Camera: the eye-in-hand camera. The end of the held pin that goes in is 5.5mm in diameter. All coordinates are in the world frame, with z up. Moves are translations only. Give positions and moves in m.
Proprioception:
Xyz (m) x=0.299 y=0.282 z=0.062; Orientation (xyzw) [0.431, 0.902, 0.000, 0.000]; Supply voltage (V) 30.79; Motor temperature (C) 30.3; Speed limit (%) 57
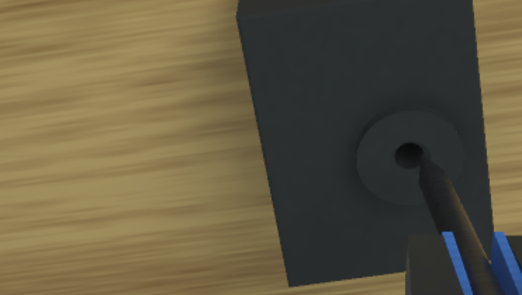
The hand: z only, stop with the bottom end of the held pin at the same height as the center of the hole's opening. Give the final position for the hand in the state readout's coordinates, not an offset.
x=0.299 y=0.282 z=0.056
